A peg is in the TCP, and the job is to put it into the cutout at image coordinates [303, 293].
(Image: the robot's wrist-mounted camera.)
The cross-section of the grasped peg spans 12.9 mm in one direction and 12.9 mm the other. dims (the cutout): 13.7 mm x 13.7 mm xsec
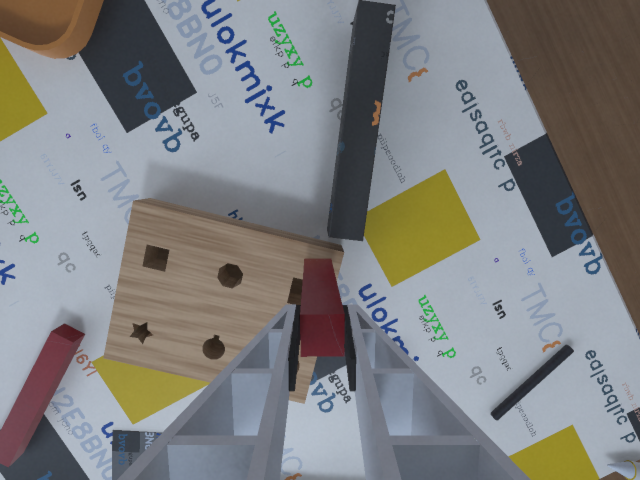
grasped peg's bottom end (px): (317, 271)
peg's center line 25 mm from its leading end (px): (318, 285)
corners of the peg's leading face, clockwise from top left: (304, 258), (331, 258), (331, 284), (304, 285)
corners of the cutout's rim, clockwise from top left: (293, 277), (319, 283), (313, 309), (286, 302)
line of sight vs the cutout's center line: 15°
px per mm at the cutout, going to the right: 2.0
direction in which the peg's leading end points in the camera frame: [-0.02, -0.15, 0.99]
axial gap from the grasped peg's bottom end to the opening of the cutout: 11 mm
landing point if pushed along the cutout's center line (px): (317, 267)
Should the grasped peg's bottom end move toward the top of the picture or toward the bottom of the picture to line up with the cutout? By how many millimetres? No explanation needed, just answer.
down, 13 mm
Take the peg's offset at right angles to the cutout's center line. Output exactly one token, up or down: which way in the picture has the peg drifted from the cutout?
up
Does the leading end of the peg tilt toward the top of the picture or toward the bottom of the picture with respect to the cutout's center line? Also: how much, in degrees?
0°
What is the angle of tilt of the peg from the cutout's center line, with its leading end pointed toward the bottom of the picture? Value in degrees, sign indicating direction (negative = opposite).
0
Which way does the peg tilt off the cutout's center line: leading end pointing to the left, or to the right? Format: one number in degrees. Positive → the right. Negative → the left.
0
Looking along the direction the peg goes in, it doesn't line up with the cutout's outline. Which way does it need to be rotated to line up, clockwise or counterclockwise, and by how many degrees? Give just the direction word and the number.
clockwise 14
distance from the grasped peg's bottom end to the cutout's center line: 15 mm
